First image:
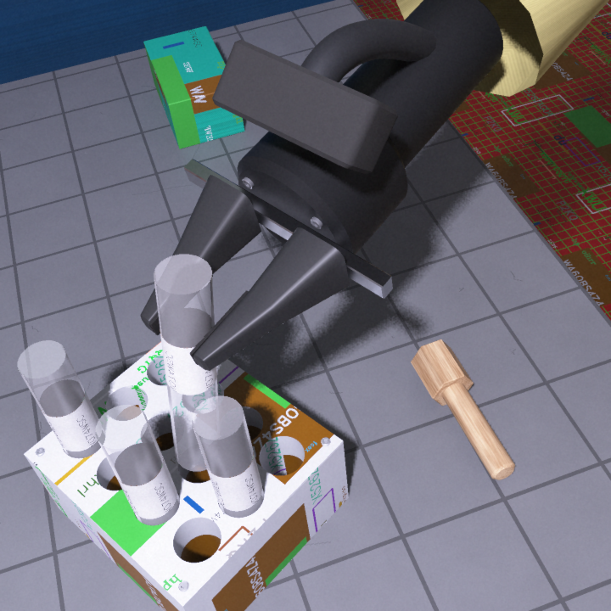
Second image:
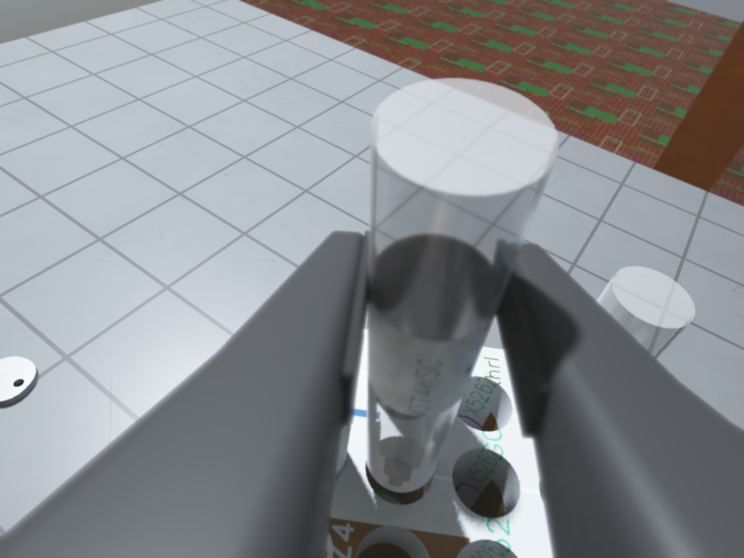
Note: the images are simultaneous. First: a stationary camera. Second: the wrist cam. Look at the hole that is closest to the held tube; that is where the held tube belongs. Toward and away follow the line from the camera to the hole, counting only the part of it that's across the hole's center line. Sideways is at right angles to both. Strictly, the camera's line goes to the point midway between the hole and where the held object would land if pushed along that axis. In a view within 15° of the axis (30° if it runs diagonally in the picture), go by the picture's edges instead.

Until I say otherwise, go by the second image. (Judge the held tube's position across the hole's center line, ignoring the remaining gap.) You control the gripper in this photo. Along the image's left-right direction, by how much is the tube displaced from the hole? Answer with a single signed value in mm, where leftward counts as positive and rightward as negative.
+0.8 mm
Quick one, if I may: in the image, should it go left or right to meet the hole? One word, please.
right
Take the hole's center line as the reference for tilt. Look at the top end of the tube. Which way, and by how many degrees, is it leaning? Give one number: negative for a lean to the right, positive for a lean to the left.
+3°
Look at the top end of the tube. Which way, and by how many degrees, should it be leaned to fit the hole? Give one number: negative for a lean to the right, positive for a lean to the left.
-3°
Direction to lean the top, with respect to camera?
Away from the camera.
